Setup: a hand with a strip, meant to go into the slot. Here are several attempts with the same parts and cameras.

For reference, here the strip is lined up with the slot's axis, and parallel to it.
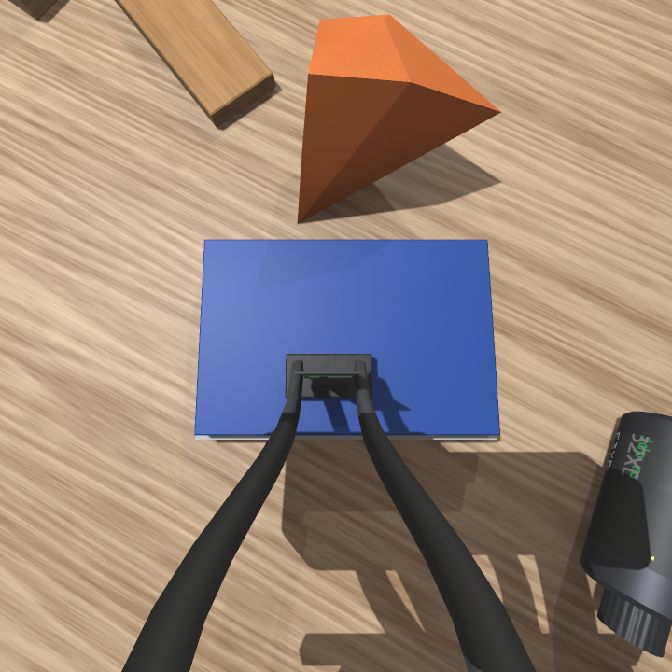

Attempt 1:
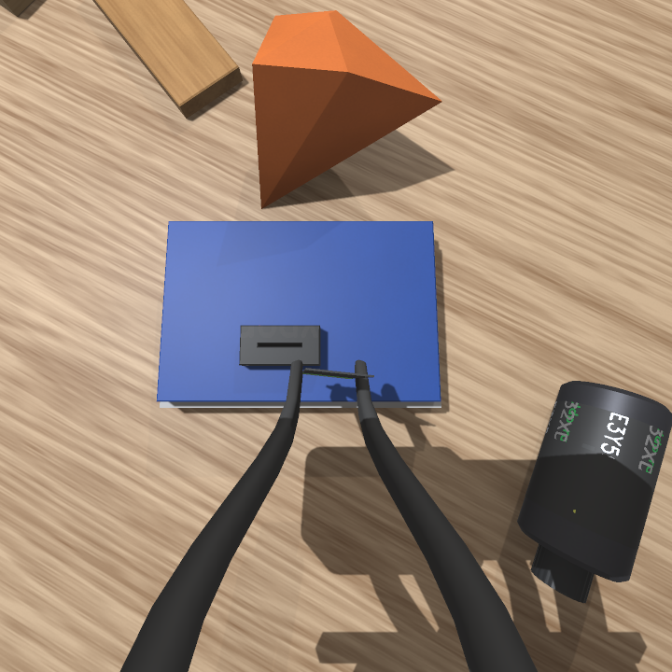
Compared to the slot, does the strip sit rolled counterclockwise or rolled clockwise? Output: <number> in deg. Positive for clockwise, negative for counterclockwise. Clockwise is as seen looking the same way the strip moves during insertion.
6.0

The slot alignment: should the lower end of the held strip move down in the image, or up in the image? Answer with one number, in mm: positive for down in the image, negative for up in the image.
-11.3

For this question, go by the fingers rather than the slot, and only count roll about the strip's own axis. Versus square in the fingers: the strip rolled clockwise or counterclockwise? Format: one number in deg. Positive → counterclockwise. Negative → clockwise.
-6.0

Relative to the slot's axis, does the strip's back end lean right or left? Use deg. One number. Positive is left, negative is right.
-5.6
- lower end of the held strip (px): (325, 375)
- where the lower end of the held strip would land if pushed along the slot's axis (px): (325, 375)

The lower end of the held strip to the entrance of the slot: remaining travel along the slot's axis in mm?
Unclear when looking along the axis: probably 2 to 16 mm. A side view would settle it.
